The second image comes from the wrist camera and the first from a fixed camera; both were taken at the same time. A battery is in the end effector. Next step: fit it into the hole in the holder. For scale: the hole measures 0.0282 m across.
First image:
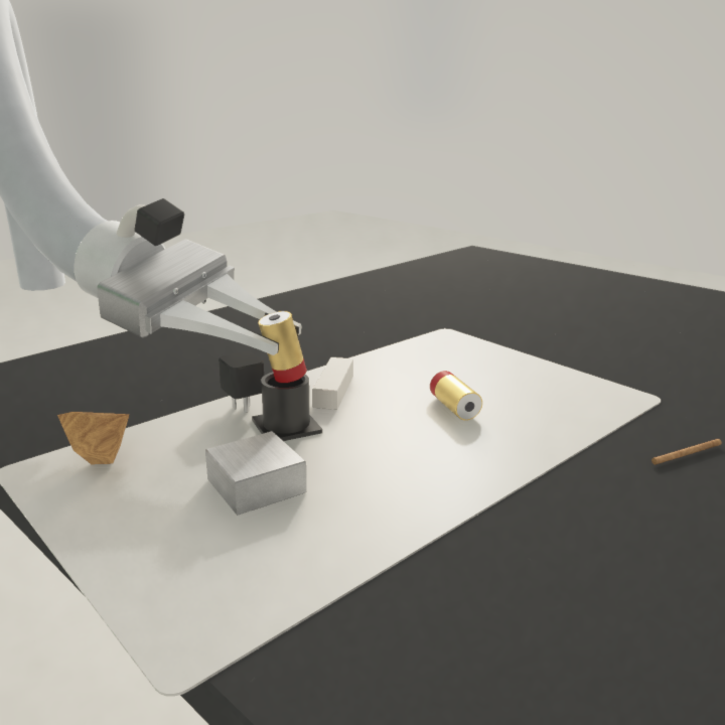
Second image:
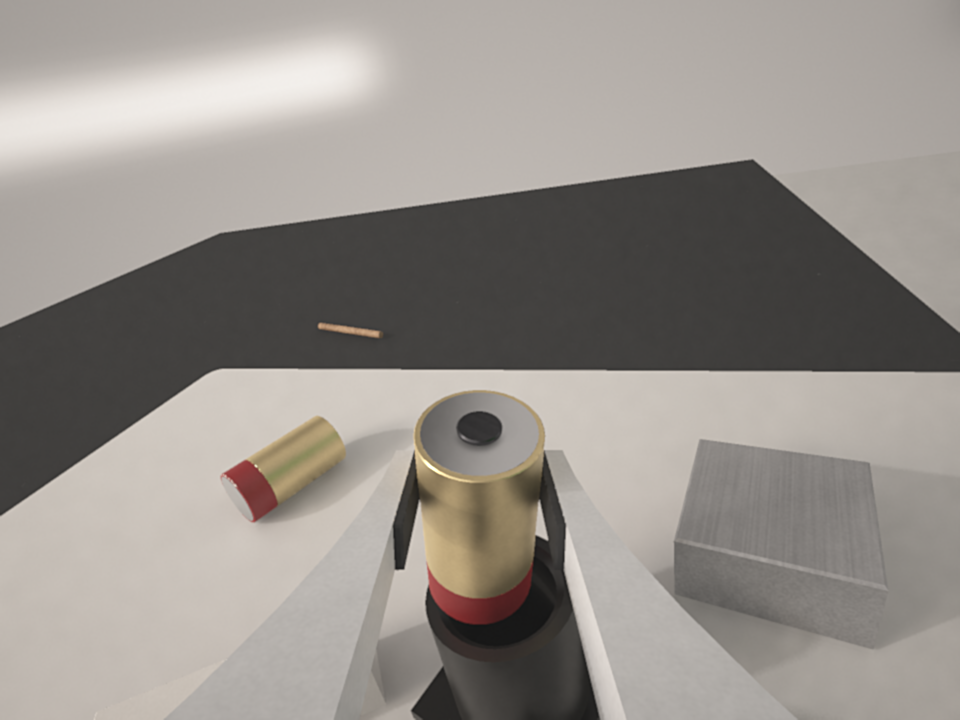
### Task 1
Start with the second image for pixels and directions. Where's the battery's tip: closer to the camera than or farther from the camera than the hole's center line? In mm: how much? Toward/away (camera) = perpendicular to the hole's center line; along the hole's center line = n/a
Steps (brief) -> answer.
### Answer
The second image: tip at [479, 574], hole at [499, 588]
The first image: tip at [291, 374], hole at [285, 379]
Let g be the gap along the axis, d the offset away from the second image's camera, and s the offset to the right in the second image
s ≈ -4.1 mm
In the second image it looks 4.3 mm out along the axis: 0.64 g + 0.77 d + 0.02 s = 4.3
In the first image it looks 3.6 mm out along the axis: 0.92 g - 0.17 d - 0.36 s = 3.6
Solving: g = 2.9 mm, d = 3.3 mm
So: farther, 3.3 mm
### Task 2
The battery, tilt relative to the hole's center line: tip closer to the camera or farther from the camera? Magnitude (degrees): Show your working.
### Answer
Tip at [479, 574]
50 mm back along its center line: [479, 430]
If it were straight, that would be at [437, 410]
The difference has a component of 24.3 px closer to the camera
At about 2.66 px/mm, that's 24.3 / 2.66 = 9.1 mm
Its top leans asin(9.1 / 50) = 10° that way, so its tip points farther from the camera
So: farther, 10 degrees
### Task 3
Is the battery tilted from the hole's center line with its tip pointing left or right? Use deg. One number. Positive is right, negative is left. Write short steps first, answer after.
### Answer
Tip at [479, 574]
50 mm back along its center line: [479, 430]
If it were straight, that would be at [437, 410]
The difference has a component of 35.3 px right
At about 4.91 px/mm, that's 35.3 / 4.91 = 7.2 mm
Its top leans asin(7.2 / 50) = 8° that way, so its tip points left
So: -8
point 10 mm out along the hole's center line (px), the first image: [284, 367]
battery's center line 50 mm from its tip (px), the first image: [274, 318]
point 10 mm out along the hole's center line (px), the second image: [493, 560]
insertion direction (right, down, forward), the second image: [0.18, 0.87, 0.45]
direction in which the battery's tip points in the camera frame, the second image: [0.00, 0.81, 0.59]
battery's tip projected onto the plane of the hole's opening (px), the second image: [481, 582]
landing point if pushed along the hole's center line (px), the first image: [291, 378]
